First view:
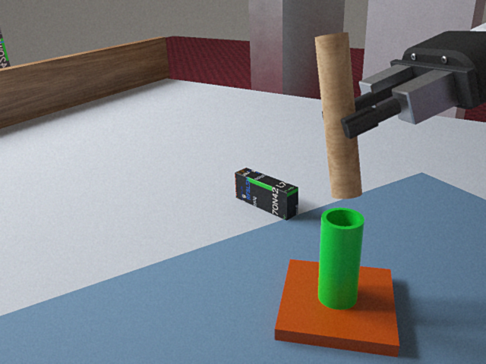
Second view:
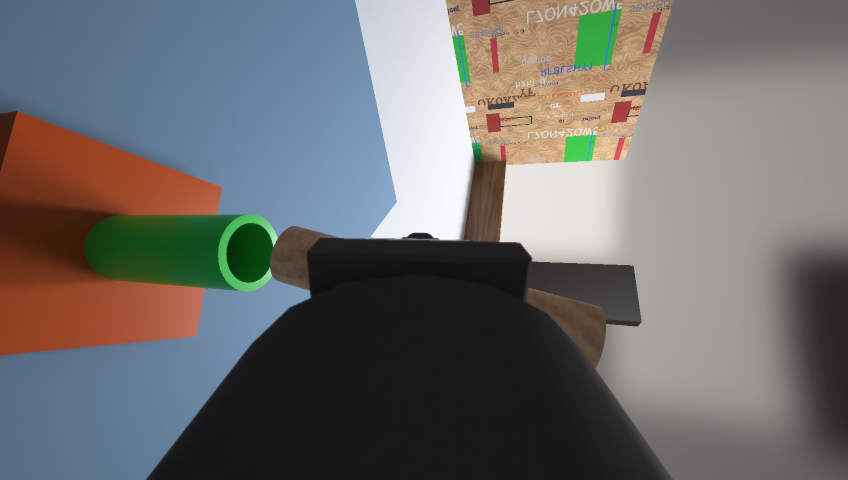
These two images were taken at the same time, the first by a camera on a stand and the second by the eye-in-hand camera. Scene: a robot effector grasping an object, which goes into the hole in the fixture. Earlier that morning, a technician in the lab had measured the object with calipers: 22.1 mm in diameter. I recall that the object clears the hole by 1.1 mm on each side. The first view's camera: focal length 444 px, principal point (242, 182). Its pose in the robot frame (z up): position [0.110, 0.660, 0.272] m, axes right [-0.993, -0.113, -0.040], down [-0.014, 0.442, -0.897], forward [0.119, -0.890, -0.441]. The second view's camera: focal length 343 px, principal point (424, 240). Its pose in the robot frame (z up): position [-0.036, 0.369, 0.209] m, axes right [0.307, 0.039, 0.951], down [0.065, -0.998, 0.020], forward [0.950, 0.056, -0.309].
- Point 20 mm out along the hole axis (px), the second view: (292, 254)
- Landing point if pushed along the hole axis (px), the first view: (345, 218)
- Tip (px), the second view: (289, 253)
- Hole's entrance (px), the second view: (251, 252)
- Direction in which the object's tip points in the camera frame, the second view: [-0.95, -0.24, 0.19]
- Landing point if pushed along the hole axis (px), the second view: (248, 252)
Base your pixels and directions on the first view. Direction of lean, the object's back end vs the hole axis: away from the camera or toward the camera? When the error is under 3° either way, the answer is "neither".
Away
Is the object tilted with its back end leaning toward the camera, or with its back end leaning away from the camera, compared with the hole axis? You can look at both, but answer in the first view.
Away
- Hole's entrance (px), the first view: (342, 217)
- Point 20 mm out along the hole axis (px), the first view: (344, 194)
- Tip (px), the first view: (346, 194)
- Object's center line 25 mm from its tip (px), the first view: (343, 161)
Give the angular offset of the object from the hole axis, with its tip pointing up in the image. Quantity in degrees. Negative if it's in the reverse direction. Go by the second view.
12
